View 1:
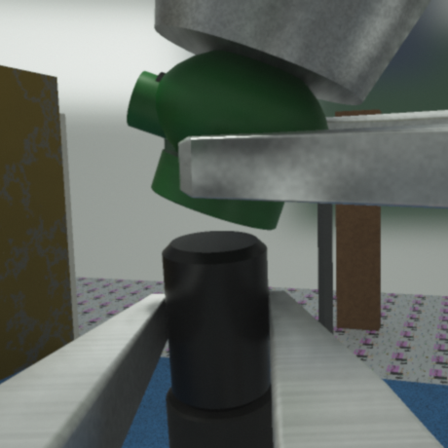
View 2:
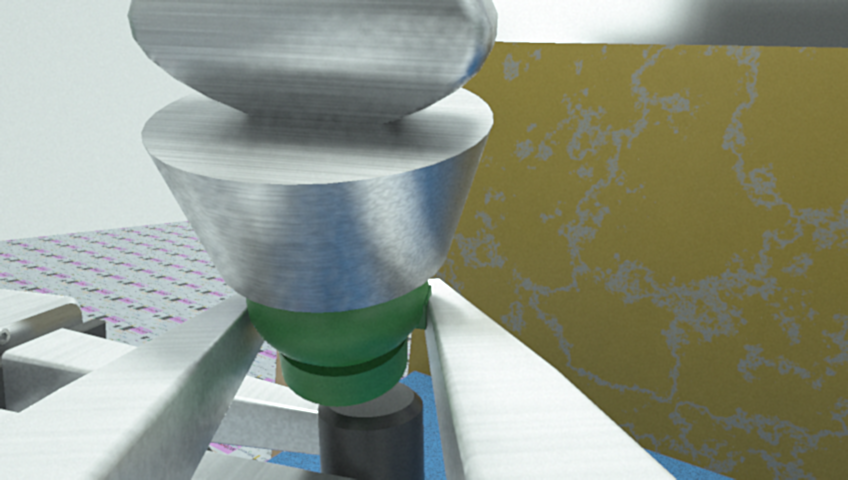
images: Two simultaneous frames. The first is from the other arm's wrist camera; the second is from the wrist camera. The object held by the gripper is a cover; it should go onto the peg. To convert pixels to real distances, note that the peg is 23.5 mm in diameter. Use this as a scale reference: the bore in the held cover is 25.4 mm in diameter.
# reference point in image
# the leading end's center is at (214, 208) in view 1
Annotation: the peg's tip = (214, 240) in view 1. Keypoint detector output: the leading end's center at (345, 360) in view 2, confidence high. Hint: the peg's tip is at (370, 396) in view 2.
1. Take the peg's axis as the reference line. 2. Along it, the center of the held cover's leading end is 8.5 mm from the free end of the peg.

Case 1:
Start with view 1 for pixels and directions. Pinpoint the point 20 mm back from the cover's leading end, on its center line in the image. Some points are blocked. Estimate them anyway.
(244, 117)
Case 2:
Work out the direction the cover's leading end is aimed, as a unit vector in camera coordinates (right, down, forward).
[-0.32, 0.94, 0.13]
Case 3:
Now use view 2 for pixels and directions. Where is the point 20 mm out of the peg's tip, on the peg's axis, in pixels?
(367, 310)
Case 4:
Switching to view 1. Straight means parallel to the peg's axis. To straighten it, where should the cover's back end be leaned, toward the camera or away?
It should be leaned toward the camera.
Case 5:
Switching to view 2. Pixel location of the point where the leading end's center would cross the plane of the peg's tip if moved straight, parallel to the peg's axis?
(347, 396)
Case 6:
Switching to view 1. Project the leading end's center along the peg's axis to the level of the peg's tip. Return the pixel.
(216, 246)
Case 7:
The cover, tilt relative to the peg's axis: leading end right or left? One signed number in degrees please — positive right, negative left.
-21
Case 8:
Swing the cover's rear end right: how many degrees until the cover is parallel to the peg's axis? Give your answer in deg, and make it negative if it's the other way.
-21
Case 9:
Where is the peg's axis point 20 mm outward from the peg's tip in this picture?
(210, 151)
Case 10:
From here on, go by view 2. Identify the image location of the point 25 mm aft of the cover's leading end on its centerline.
(337, 265)
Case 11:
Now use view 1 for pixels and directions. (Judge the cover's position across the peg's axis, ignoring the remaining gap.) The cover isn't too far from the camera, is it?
No, it isn't.
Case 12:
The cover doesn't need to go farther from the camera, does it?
Yes, it does.
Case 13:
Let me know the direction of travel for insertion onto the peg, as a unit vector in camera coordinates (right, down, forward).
[0.02, 0.97, 0.24]
